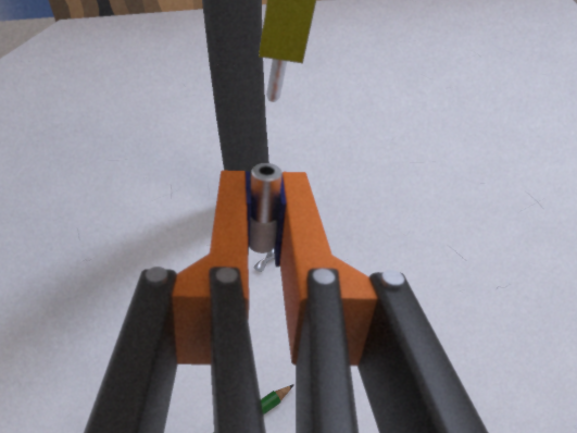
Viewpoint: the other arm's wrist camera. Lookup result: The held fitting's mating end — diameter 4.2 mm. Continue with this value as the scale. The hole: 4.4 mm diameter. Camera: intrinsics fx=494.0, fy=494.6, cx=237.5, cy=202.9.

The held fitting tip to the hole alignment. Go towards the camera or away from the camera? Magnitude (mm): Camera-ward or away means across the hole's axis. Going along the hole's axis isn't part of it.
24.4 mm towards

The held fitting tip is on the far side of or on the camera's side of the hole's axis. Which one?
Far side

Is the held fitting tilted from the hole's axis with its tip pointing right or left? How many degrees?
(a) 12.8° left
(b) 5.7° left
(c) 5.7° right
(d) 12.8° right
b

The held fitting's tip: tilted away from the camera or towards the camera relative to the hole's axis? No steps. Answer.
Towards

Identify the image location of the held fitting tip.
(272,100)

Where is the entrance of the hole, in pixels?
(266,170)

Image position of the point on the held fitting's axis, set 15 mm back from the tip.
(281,50)

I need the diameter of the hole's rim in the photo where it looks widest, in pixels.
16

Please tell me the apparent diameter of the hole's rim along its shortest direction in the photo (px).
9

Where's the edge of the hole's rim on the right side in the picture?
(275,171)

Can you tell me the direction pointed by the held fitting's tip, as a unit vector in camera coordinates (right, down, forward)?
[-0.13, 0.79, 0.61]

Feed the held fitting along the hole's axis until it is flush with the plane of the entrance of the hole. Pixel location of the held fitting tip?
(270,125)
